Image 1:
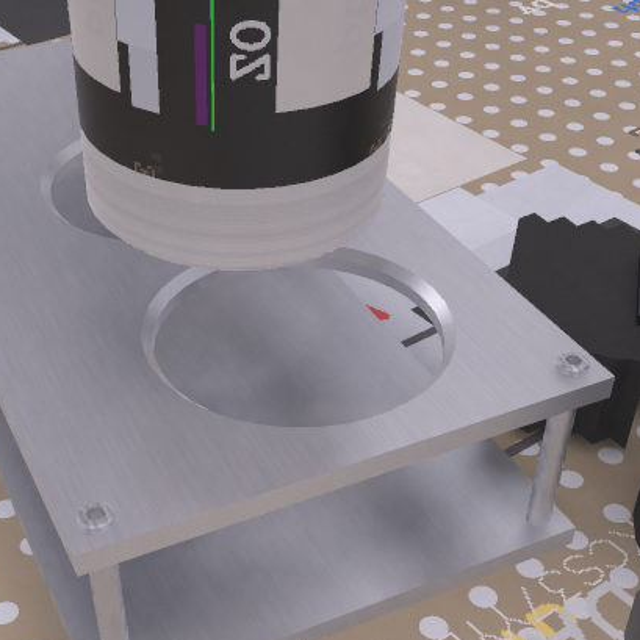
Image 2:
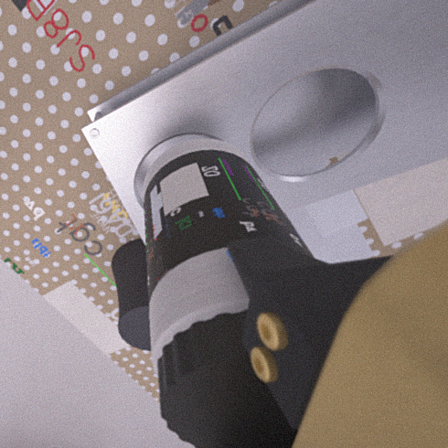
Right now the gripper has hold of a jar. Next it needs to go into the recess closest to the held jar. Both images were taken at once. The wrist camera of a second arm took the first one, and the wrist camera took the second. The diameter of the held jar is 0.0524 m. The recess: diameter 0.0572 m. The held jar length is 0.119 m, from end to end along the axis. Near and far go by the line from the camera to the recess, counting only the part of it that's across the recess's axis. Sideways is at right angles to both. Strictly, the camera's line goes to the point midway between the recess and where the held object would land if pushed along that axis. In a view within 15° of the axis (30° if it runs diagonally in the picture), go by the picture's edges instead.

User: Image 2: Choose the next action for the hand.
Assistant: Shift the jar 4 mm left and 11 mm to the far side. Then guide it straight in.
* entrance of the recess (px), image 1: (298, 325)
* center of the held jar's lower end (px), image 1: (236, 193)
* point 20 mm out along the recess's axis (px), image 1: (299, 235)
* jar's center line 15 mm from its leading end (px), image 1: (236, 114)
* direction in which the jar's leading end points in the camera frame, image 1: [-0.02, 0.73, 0.68]
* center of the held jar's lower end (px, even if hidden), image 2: (194, 186)
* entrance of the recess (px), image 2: (185, 182)
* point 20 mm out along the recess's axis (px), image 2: (190, 197)
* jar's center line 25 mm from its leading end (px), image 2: (203, 211)
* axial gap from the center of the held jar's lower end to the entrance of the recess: 29 mm
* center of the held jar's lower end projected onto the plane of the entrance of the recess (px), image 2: (186, 164)
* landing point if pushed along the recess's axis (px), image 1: (239, 327)
